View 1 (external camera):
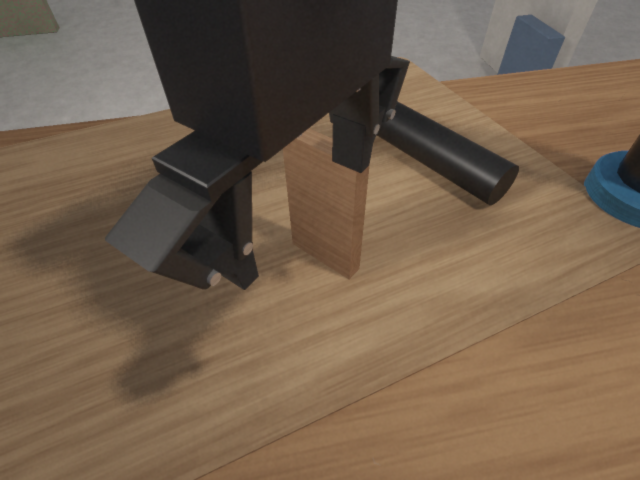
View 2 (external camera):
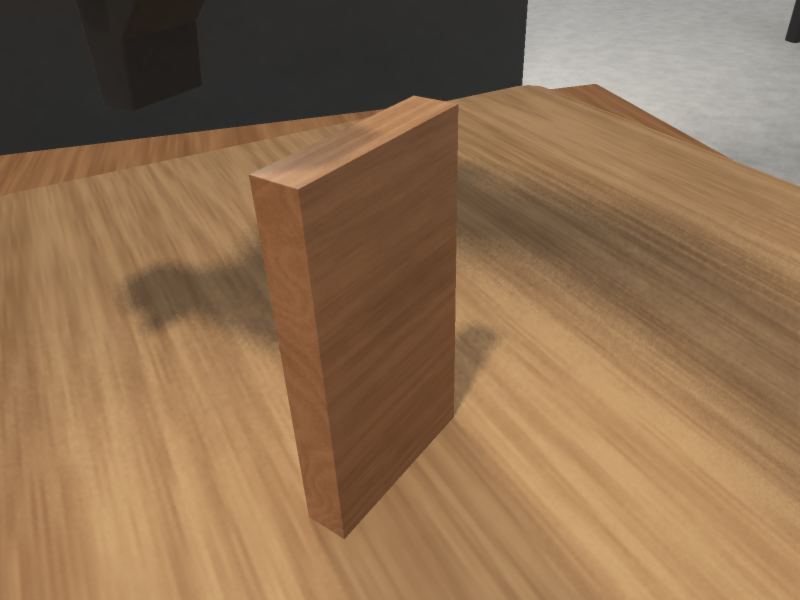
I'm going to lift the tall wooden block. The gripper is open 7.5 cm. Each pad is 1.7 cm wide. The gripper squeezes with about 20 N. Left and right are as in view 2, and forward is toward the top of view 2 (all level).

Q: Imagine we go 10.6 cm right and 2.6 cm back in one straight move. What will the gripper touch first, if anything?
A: Nothing
